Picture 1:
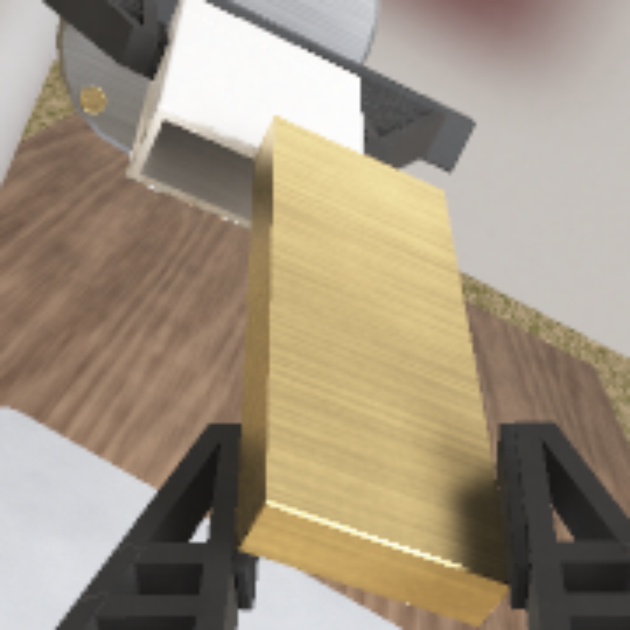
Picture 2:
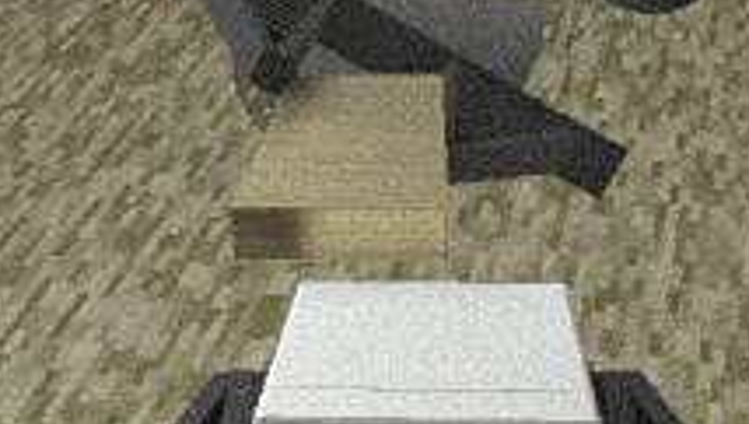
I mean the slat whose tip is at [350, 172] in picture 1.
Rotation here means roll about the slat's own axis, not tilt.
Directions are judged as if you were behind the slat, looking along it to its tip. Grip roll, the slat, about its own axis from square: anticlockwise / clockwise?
clockwise
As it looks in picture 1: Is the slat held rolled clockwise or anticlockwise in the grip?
clockwise
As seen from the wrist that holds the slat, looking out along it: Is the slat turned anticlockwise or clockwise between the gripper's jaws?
clockwise
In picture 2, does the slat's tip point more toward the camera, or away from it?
toward
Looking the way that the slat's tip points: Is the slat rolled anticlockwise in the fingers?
no
